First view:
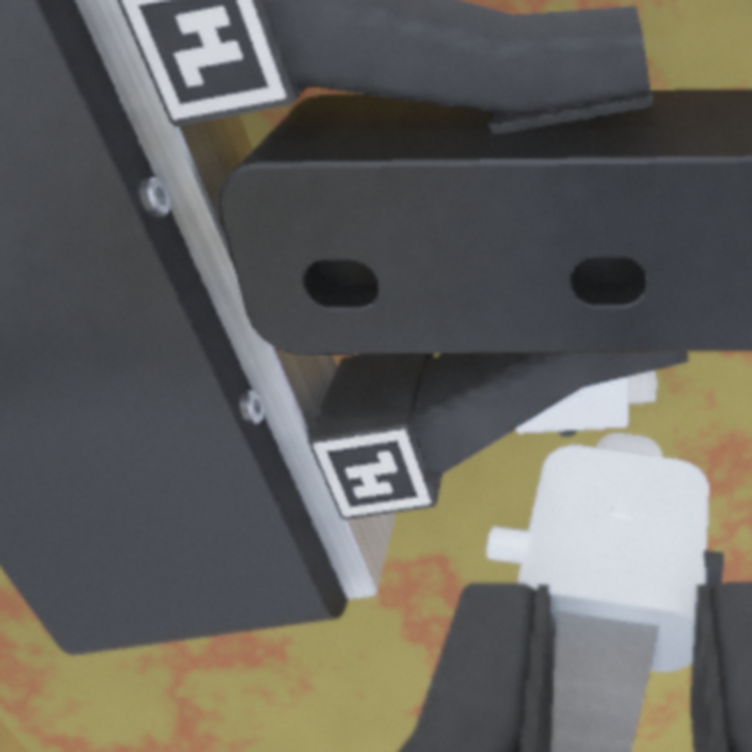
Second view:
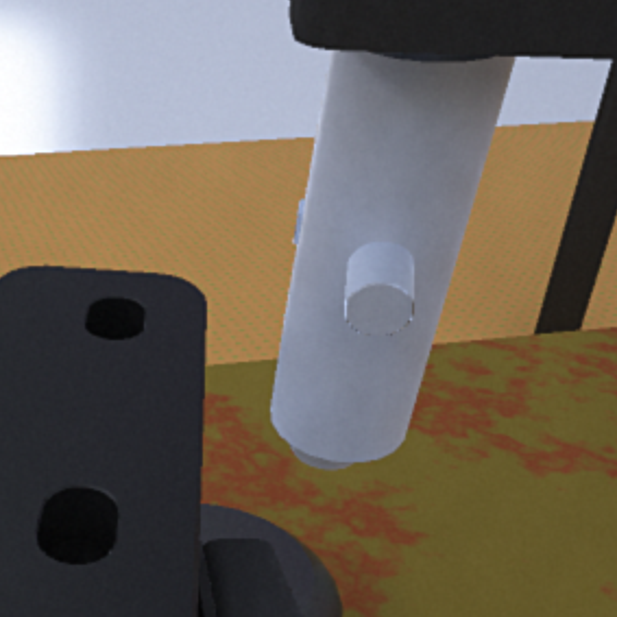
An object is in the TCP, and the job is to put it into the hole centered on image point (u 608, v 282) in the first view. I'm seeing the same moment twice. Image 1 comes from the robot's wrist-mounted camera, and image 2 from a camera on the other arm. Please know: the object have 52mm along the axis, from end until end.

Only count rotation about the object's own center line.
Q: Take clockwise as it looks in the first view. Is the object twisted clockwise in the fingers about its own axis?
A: yes

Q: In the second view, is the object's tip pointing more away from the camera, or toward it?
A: away
